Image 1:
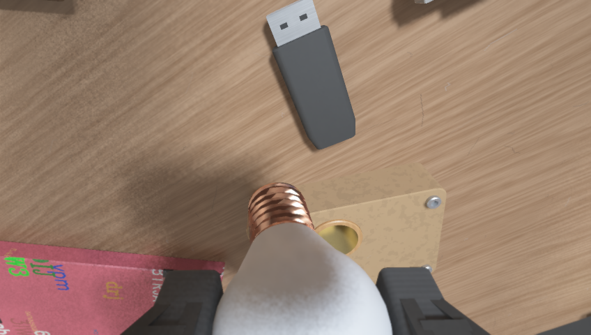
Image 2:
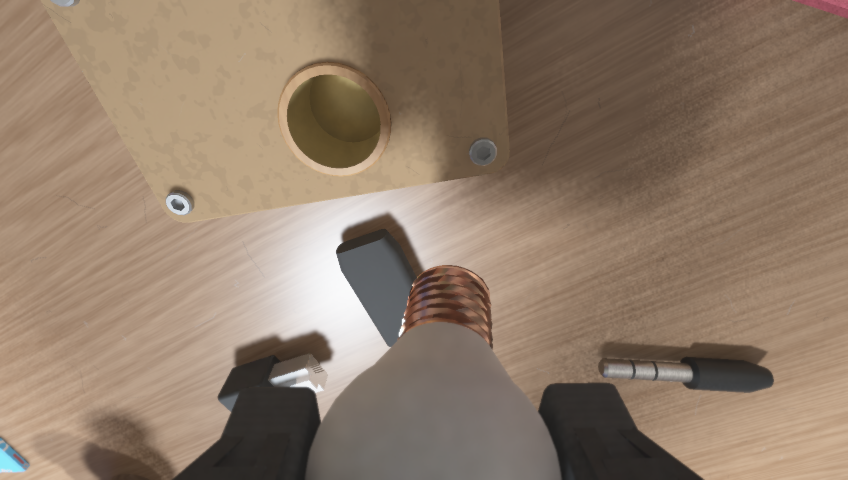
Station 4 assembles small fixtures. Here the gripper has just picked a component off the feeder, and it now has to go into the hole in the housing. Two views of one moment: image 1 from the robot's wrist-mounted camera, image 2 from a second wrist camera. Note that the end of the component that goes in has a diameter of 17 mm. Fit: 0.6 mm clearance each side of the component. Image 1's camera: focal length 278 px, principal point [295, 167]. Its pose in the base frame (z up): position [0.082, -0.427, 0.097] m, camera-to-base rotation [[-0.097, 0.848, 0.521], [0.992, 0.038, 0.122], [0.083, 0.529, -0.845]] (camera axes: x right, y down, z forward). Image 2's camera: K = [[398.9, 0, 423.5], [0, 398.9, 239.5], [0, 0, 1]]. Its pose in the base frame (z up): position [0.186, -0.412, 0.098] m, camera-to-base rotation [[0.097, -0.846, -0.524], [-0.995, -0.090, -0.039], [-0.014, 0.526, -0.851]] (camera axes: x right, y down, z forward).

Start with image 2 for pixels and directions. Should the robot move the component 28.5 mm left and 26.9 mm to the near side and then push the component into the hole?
Not yet. Tilt the component's rear end 6 degrees right, pivoting on its leading end. Then make that move, and guide it straight in.
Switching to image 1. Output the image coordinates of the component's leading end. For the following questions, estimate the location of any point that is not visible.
[276, 204]
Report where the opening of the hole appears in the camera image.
[335, 241]
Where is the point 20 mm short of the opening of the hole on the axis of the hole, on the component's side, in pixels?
[348, 286]
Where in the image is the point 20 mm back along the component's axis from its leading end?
[287, 258]
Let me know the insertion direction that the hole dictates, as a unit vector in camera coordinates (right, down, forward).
[-0.08, -0.53, 0.84]
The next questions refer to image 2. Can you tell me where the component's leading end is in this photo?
[449, 296]
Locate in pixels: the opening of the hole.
[334, 124]
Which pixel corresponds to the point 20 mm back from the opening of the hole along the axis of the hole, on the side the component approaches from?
[306, 161]
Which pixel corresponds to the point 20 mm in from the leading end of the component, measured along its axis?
[442, 373]
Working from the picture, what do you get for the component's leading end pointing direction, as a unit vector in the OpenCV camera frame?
[0.12, -0.52, 0.85]
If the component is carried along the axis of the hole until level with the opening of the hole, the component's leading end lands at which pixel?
[447, 260]
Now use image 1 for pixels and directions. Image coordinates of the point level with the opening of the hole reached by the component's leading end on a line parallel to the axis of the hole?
[275, 179]
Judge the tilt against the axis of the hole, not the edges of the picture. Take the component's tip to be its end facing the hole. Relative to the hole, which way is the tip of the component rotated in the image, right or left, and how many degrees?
Left, 6 degrees
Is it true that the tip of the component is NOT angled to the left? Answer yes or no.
no
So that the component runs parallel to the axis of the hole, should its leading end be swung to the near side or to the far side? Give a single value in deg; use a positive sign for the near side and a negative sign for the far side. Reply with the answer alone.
-1
